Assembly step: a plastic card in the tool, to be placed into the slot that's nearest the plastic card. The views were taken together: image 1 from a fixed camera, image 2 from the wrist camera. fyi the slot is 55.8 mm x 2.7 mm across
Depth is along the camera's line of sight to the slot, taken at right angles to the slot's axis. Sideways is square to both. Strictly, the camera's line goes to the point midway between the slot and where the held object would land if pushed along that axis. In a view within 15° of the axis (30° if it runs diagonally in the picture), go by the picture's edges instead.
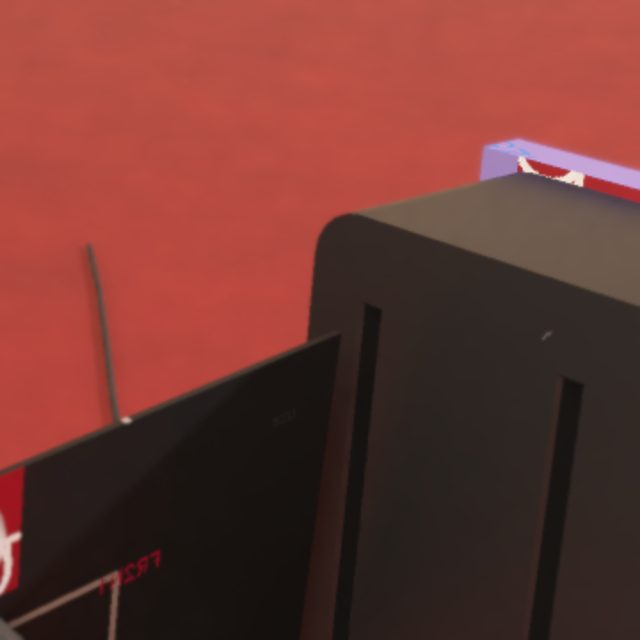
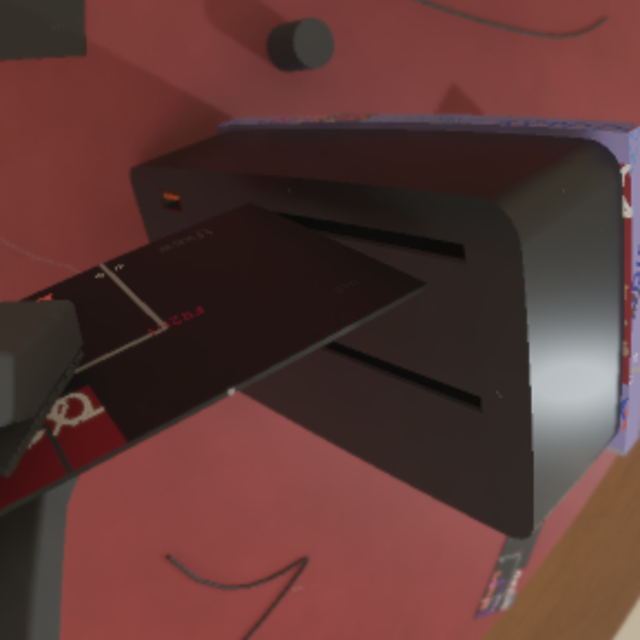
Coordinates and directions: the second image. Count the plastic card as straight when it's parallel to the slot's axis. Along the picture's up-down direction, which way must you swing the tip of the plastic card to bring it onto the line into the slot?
Upward
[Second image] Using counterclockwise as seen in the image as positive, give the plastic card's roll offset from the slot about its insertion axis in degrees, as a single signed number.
-6.9
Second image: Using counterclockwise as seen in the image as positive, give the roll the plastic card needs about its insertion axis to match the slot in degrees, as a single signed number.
6.9
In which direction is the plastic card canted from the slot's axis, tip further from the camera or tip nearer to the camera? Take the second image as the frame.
nearer
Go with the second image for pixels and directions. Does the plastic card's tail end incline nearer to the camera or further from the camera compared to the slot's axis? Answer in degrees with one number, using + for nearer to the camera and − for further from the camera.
-4.6
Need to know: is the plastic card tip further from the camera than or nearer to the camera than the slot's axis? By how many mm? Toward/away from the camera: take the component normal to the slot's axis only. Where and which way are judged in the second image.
nearer, 1.0 mm
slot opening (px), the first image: (350, 507)
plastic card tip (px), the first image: (315, 511)
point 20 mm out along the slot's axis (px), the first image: (244, 549)
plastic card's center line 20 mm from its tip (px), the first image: (204, 567)
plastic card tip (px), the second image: (325, 237)
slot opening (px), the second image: (346, 231)
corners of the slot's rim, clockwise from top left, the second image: (261, 210), (461, 245), (463, 261), (264, 221)
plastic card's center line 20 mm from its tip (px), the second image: (232, 278)
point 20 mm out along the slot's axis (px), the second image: (263, 273)
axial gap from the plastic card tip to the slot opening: 5.8 mm
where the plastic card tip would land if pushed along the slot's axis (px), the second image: (347, 226)
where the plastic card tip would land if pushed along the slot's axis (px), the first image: (344, 500)
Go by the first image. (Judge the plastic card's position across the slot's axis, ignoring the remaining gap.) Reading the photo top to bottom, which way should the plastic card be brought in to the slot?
Toward the bottom
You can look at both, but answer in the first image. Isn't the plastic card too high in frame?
Yes
